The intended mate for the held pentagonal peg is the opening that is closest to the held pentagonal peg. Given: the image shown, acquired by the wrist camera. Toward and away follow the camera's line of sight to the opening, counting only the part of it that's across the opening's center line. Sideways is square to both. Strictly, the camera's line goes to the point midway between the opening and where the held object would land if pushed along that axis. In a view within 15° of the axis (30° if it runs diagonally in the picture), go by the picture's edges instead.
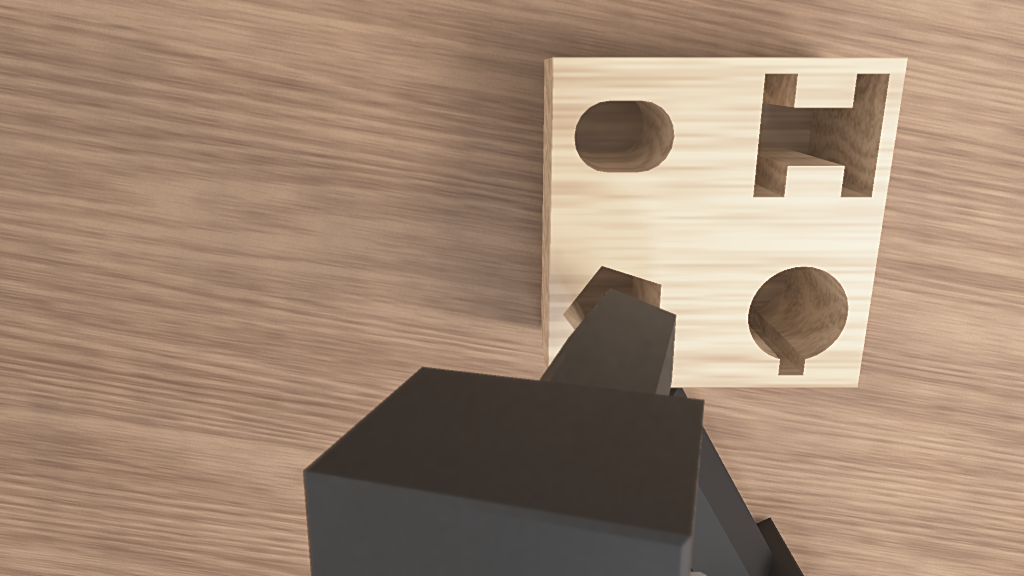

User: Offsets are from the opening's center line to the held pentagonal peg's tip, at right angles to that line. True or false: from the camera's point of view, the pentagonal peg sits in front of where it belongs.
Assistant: True

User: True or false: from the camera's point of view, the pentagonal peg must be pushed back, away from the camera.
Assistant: True

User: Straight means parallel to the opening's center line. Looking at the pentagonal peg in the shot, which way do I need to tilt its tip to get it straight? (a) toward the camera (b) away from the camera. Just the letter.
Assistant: a

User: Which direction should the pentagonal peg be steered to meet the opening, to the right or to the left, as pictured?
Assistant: It should be steered to the right.

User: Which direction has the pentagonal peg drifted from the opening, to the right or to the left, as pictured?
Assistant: It has drifted to the left.

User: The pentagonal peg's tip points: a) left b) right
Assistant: b

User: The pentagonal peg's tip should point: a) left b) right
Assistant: a
